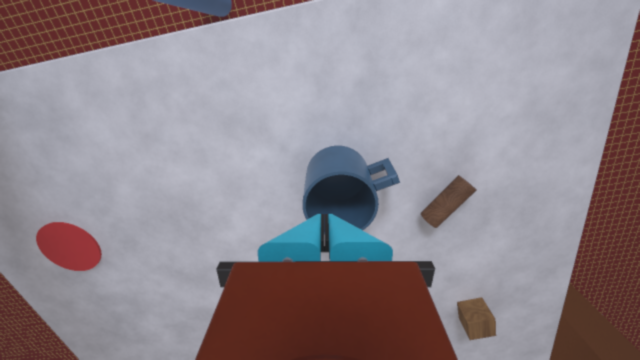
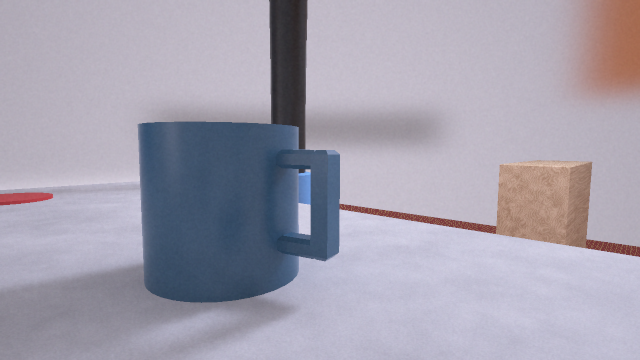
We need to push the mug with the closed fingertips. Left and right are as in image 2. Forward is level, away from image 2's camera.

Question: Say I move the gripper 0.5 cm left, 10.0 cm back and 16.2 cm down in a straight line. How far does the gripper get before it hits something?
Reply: About 13.9 cm
